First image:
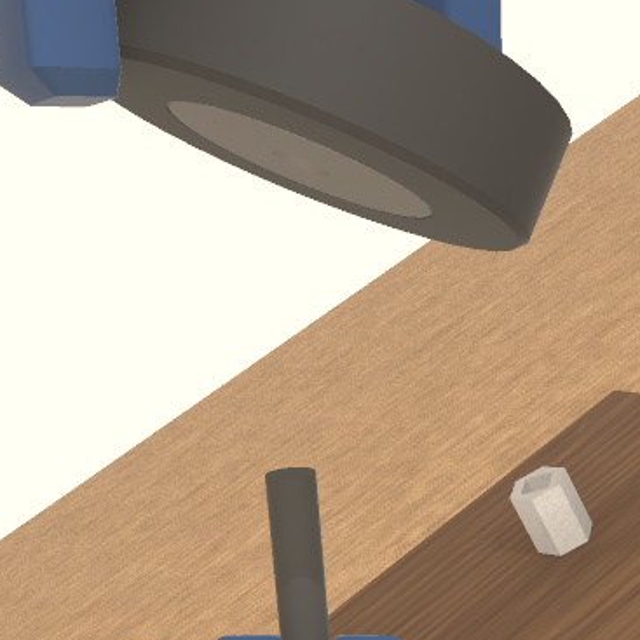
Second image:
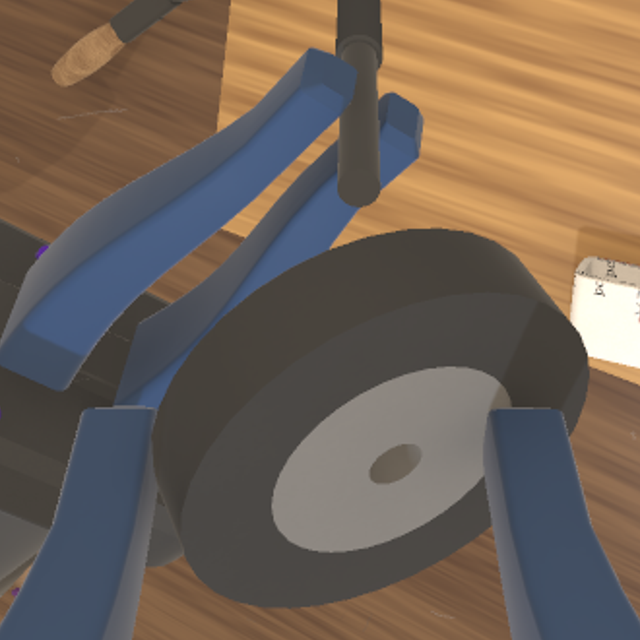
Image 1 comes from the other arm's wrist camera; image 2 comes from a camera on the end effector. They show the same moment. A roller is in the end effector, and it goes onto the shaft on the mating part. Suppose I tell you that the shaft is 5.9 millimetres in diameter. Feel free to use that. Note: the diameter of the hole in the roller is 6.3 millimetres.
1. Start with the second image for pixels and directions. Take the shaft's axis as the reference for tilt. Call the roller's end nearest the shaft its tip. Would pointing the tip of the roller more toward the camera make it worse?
Yes
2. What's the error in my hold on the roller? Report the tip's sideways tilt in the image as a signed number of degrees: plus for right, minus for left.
-25°
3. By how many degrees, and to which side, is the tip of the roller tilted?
25° to the left
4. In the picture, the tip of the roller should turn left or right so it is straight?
right
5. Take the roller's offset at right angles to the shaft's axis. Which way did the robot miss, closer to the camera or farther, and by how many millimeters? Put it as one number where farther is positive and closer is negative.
+8 mm
